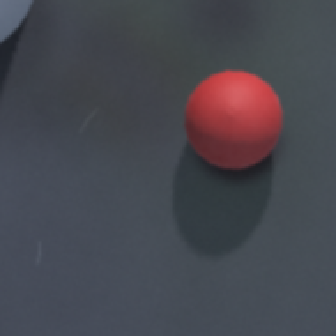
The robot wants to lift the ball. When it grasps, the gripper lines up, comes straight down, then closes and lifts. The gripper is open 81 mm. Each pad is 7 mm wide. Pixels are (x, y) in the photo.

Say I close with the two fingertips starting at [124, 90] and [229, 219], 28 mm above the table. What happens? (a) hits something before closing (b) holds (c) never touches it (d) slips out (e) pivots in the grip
c
